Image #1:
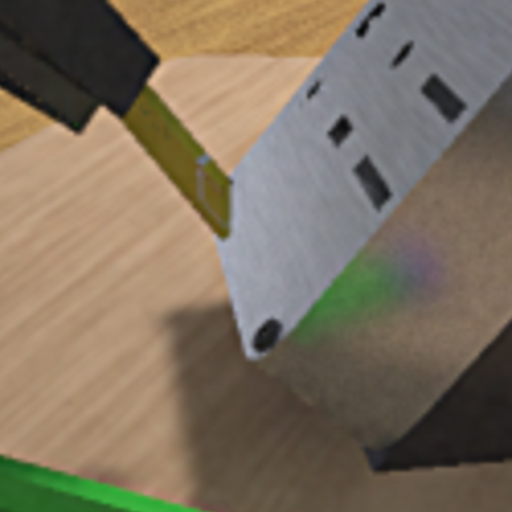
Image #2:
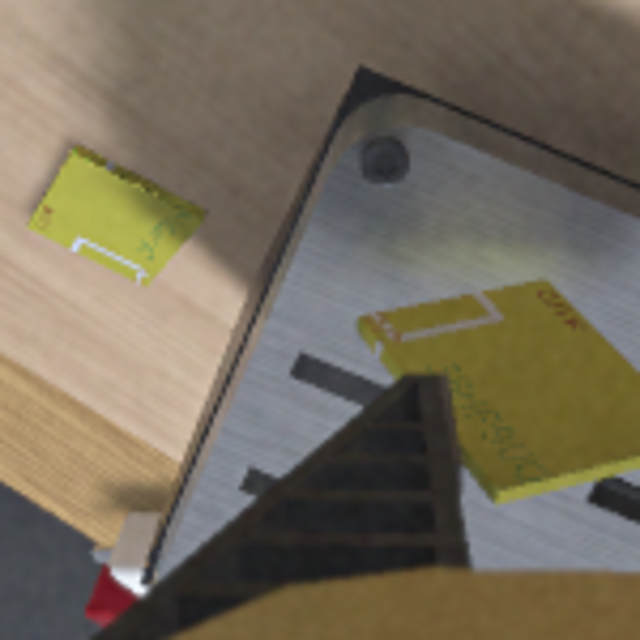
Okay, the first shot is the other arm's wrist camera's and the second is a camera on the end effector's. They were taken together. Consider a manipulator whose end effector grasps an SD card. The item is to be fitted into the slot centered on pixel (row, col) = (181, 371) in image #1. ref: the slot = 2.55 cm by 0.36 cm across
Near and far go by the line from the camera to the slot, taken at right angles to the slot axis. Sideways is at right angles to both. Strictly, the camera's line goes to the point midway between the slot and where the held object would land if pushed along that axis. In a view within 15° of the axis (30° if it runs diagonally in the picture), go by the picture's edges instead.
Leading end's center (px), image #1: x=227, y=213
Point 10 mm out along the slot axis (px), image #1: x=326, y=143
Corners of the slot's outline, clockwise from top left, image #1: x=366, y=153, x=393, y=194, x=377, y=212, x=352, y=170
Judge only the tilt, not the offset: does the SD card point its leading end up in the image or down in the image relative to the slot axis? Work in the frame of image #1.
Down
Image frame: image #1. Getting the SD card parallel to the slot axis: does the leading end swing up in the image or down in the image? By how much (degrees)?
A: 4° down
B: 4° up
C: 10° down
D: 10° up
D
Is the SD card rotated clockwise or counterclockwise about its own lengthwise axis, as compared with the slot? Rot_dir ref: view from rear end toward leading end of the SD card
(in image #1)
Counterclockwise
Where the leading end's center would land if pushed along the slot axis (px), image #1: x=298, y=269
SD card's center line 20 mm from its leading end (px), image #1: x=150, y=123
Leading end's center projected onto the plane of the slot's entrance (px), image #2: x=445, y=270
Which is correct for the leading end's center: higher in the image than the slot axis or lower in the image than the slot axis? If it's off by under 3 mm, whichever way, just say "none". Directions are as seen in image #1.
Lower
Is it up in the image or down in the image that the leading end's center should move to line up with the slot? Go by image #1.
Up
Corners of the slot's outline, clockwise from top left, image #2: x=299, y=350, x=485, y=427, x=473, y=452, x=288, y=376
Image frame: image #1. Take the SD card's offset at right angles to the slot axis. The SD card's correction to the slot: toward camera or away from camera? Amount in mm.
Toward camera, 2.1 mm.
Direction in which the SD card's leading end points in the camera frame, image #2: [-0.40, -0.55, 0.73]
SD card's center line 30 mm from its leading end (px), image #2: x=592, y=459
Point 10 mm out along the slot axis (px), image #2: x=388, y=428
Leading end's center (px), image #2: x=452, y=303
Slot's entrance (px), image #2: x=387, y=401
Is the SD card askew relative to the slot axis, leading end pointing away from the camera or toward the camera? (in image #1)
Toward
